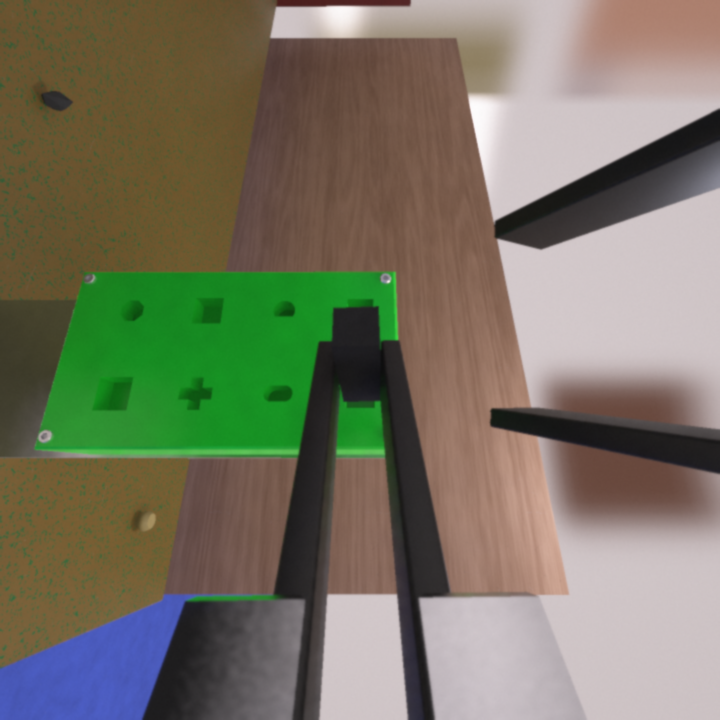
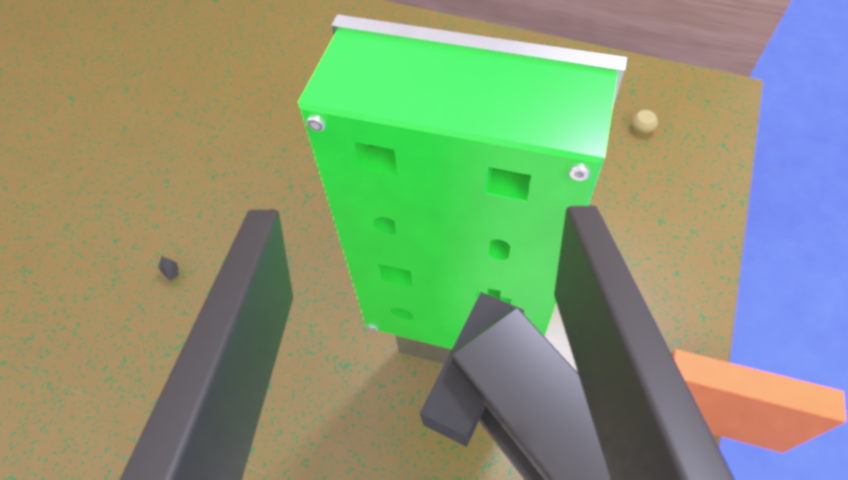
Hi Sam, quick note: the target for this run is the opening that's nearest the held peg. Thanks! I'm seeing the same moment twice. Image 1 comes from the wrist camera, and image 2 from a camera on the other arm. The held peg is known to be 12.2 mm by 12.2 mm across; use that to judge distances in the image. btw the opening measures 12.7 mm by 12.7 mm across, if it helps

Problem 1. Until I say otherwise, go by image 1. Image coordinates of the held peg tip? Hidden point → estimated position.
(361, 385)

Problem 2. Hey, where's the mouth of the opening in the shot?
(360, 393)

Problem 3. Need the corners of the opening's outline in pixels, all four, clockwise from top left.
(346, 380), (374, 380), (374, 407), (346, 407)

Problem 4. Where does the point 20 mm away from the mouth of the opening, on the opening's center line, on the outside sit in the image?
(360, 382)

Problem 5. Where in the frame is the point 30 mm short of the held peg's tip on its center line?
(356, 336)

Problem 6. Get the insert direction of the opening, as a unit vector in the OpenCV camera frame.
[0.00, 0.32, 0.95]

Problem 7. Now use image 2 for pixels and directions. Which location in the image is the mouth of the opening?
(507, 184)

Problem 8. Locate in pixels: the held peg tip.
(501, 310)

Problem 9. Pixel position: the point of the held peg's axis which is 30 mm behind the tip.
(452, 412)

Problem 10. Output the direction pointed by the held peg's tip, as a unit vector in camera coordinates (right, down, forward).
[0.46, -0.78, 0.43]

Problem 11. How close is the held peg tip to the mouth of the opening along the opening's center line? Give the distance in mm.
42 mm

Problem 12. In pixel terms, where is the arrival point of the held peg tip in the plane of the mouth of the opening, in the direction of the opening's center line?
(529, 188)

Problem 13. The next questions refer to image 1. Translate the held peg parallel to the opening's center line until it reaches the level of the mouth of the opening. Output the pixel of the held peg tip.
(361, 408)

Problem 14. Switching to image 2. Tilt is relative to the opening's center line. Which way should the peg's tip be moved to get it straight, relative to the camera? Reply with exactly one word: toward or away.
away

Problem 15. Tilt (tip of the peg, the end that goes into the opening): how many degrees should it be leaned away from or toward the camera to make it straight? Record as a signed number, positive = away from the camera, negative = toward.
3°

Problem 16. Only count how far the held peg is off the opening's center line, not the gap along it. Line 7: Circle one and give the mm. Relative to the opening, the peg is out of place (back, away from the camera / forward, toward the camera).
Forward, toward the camera, 1 mm

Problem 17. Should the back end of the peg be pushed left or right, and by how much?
Right, 11°

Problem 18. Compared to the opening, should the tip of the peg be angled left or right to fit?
Left.

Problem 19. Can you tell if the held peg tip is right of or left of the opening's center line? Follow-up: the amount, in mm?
right, 7 mm

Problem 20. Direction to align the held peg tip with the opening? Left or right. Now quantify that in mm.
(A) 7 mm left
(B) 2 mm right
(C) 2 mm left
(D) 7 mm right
A

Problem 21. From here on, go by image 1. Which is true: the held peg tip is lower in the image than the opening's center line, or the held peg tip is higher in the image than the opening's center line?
lower
